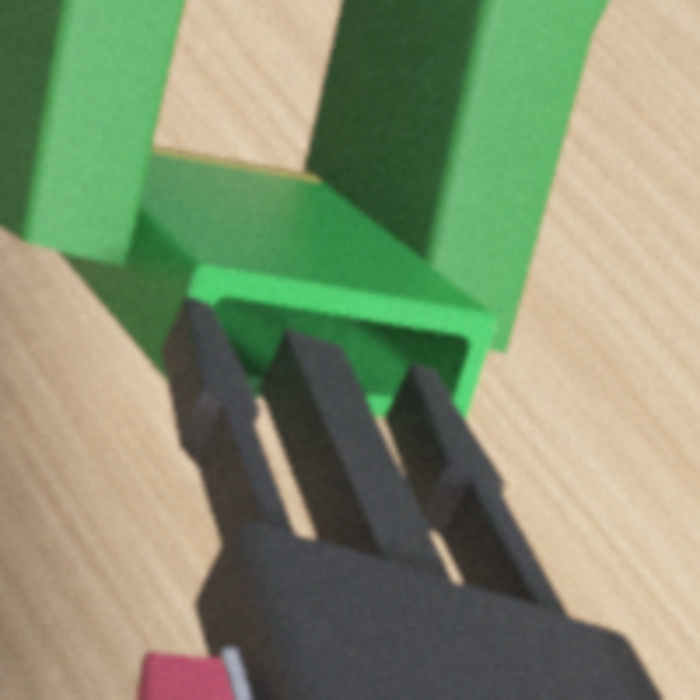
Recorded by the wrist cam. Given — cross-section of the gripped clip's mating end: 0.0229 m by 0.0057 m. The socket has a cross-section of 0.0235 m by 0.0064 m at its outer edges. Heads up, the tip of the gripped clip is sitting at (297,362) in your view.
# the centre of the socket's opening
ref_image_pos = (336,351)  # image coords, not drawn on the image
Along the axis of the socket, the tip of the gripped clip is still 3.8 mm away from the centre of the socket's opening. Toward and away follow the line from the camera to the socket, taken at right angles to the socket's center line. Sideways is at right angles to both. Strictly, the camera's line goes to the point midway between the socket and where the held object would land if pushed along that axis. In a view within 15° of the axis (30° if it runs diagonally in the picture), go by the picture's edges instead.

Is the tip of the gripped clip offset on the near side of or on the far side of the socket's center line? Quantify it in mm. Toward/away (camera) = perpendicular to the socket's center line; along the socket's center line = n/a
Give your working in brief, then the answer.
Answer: Leading end at (297,362), socket at (336,351)
Gap along the axis ≈ 3.8 mm
Pushed straight in, it lands at (273,338)
Its miss has a component of 53.6 px to the near side
Scale that way ≈ 10.69 px/mm
Offset = 53.6 / 10.69 = 5.0 mm
Final answer: Near side, 5.0 mm
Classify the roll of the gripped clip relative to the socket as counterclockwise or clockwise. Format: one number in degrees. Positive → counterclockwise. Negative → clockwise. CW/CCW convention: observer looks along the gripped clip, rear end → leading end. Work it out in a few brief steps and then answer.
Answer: Across its leading end, its midline runs from (172,324) to (423,400)
Matched to the socket, that would run from (170,329) to (425,396)
So it's rolled about 2° clockwise
Final answer: -2
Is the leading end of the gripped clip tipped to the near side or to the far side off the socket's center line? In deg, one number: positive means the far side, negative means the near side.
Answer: +5
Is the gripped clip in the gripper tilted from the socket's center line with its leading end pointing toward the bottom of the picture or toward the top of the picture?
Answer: Up
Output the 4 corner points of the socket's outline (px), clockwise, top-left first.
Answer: (215,293), (474,336), (452,407), (194,367)
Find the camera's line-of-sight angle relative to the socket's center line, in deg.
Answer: 40°
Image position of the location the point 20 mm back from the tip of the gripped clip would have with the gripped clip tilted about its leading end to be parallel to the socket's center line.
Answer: (449,514)
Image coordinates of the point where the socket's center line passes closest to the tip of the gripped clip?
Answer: (361,375)
